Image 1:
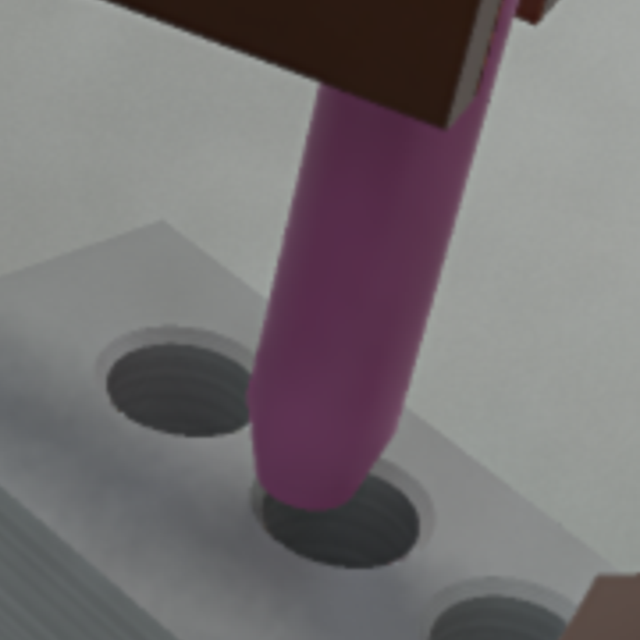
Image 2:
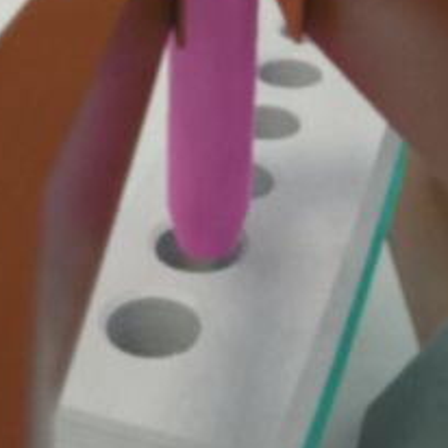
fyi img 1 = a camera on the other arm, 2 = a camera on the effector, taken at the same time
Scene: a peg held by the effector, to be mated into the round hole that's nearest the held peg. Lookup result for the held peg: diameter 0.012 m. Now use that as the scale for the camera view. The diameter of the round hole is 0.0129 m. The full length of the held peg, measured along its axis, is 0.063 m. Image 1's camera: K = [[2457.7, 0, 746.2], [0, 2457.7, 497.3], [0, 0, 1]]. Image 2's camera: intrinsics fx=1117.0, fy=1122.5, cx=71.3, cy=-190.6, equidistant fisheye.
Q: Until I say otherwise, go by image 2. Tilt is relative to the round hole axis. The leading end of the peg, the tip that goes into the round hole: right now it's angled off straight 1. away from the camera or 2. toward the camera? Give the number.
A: 2

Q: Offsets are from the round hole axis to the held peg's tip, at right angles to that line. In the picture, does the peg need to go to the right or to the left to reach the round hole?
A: It needs to go to the left.

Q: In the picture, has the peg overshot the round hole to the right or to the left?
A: It has overshot to the right.

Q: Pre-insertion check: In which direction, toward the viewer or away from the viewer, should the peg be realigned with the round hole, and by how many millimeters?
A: Away from the viewer, 3.2 mm

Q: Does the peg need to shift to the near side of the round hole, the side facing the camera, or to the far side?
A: far
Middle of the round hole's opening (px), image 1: x=343, y=506
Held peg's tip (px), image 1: x=306, y=475
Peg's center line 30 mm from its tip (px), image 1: x=385, y=168
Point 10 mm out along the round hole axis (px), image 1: x=364, y=410
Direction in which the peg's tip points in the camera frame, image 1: [-0.30, 0.74, 0.60]
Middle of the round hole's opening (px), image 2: x=198, y=241
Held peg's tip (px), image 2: x=207, y=242
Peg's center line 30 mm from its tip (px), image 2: x=212, y=56
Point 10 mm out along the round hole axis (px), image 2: x=200, y=186
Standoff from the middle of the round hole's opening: 2.3 mm
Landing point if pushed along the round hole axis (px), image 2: x=206, y=255
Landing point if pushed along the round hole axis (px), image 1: x=301, y=496

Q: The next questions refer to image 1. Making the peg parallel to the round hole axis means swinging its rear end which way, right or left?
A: Left
